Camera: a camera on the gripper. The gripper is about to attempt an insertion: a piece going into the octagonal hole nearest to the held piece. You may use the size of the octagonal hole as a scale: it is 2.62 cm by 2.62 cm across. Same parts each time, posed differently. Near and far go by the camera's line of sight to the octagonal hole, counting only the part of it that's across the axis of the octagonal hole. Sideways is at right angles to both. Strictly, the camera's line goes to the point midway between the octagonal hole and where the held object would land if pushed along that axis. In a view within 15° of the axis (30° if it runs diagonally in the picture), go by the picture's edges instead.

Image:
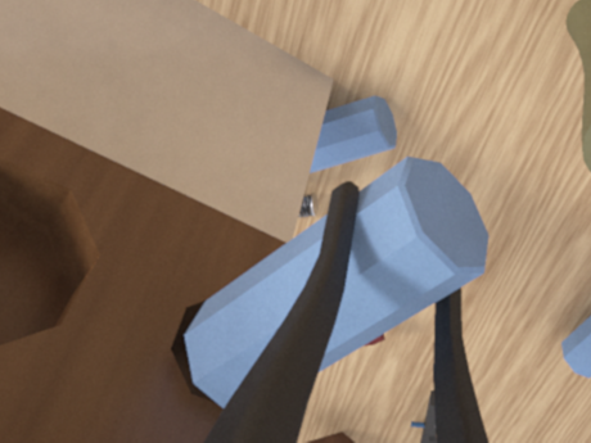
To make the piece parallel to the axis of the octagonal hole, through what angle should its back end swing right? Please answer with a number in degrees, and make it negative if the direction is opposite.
-10

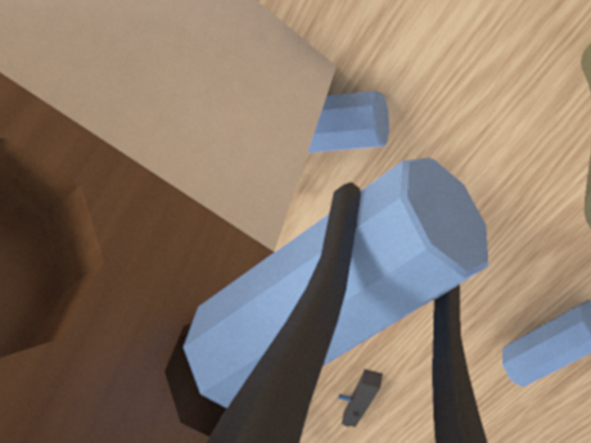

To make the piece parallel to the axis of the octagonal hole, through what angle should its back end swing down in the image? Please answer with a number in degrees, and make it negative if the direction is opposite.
3

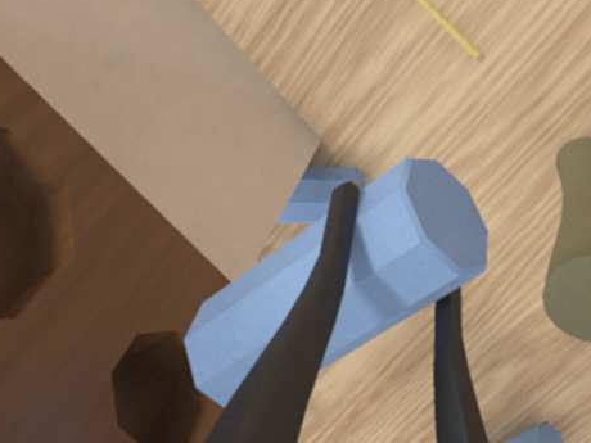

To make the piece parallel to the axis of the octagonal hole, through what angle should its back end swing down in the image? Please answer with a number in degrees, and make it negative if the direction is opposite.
4

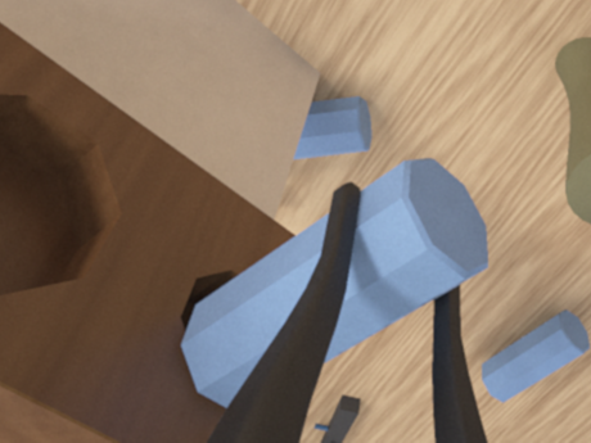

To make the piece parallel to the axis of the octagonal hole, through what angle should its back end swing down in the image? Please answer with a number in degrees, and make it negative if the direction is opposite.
0

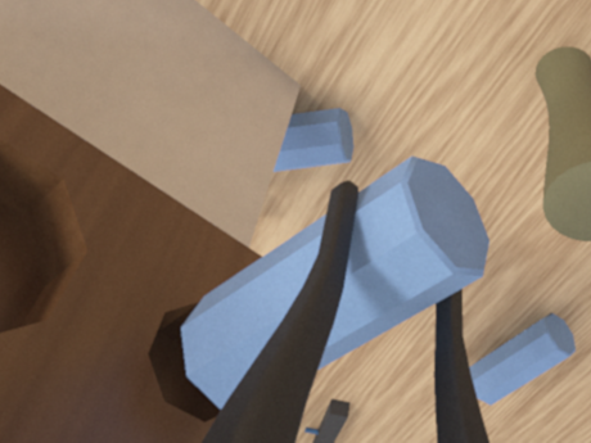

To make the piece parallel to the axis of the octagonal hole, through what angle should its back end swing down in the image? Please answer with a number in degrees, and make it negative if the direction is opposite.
-1

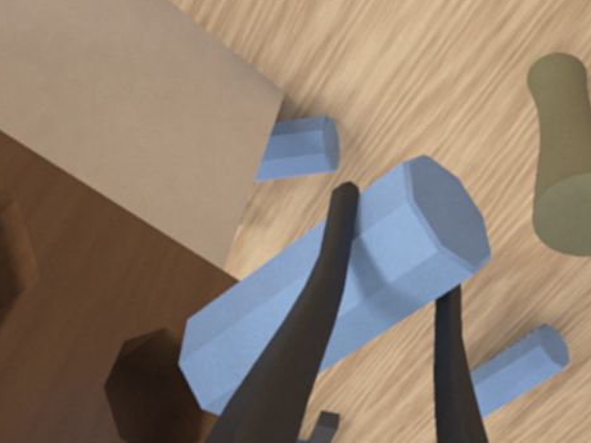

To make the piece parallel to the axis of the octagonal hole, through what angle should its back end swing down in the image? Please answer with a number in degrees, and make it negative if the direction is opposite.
1

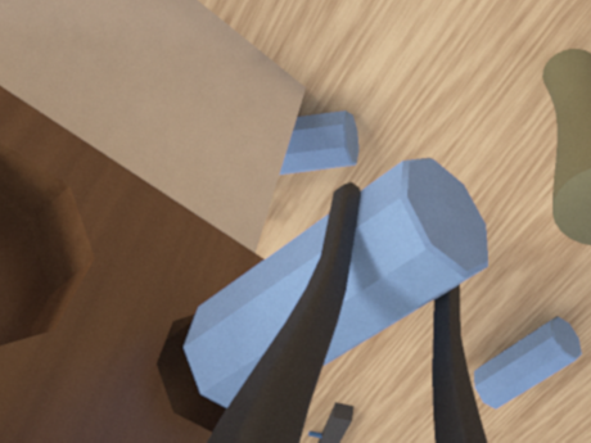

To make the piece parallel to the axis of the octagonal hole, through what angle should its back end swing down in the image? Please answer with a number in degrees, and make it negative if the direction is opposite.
0
